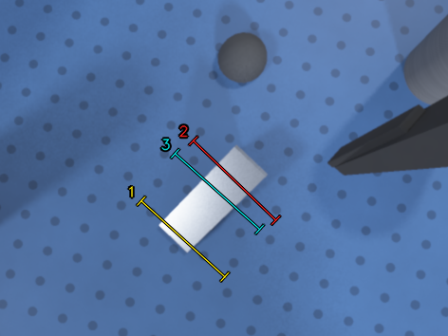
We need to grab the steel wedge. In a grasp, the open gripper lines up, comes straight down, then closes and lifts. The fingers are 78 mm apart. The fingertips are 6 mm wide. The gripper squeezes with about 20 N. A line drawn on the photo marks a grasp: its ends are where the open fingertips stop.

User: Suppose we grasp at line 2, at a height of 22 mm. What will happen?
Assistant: It's held firmly, and lifts cleanly.
